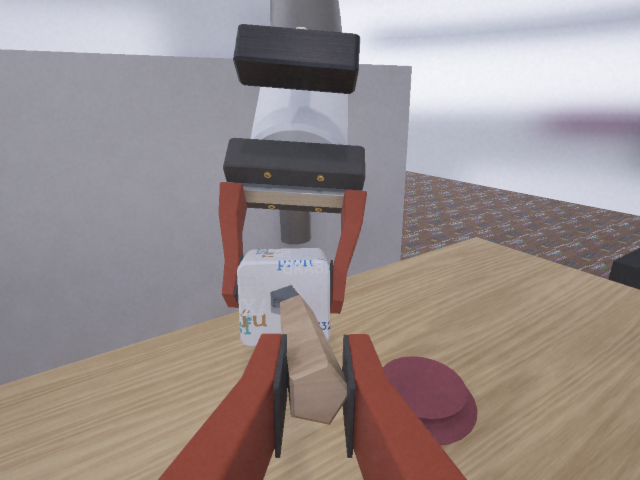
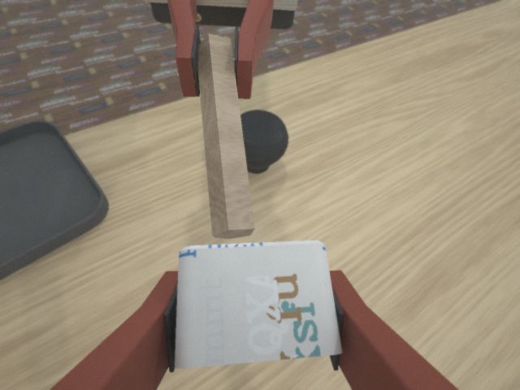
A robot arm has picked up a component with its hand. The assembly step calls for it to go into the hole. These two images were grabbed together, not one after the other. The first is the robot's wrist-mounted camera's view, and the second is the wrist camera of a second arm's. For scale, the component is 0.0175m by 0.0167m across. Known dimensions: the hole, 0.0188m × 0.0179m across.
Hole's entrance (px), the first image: [286, 302]
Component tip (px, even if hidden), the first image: [294, 311]
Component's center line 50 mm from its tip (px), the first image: [303, 342]
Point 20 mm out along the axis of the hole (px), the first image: [285, 316]
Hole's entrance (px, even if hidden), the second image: [248, 256]
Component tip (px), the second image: [235, 235]
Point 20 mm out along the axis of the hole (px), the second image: [245, 208]
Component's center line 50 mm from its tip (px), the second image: [223, 125]
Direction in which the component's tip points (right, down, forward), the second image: [0.13, 0.95, -0.27]
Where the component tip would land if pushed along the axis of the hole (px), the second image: [236, 258]
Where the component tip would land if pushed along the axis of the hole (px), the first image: [294, 305]
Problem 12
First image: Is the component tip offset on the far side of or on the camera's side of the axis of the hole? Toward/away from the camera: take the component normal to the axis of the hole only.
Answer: Far side
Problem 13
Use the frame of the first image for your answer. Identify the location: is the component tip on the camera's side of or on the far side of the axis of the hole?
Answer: Far side
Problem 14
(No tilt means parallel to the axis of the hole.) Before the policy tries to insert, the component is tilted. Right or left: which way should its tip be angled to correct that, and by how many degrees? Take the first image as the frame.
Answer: Right, 4 degrees
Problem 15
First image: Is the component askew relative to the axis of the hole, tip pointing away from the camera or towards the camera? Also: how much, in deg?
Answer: Away, 7 degrees
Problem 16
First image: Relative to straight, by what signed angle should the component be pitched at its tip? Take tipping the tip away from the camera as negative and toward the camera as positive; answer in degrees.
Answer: +7°
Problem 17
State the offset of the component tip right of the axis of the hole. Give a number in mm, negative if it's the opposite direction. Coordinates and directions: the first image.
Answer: 4.6
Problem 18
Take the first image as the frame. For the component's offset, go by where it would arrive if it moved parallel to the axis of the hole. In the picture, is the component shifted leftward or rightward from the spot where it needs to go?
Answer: It's shifted rightward.
